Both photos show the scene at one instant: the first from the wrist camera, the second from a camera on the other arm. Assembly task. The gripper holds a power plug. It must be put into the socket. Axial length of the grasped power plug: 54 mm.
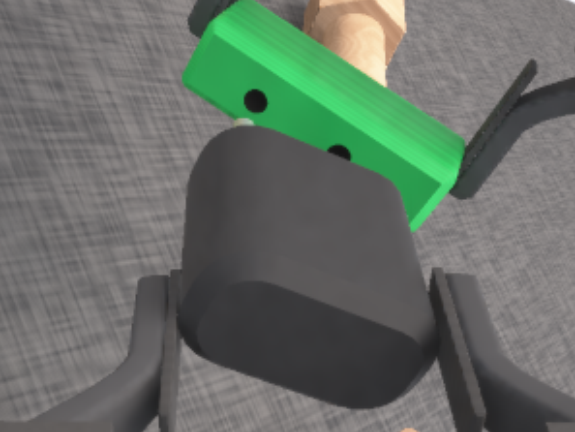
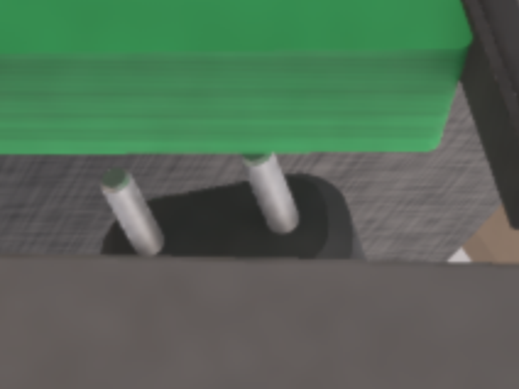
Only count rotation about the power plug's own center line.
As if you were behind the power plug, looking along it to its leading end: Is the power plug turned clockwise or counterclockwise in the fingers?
Clockwise
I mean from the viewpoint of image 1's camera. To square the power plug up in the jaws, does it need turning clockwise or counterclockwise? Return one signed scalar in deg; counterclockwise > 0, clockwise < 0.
26
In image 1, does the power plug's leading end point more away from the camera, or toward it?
Away
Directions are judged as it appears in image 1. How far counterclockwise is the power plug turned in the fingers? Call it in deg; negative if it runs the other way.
-26
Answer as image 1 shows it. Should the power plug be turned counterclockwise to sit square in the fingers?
Yes
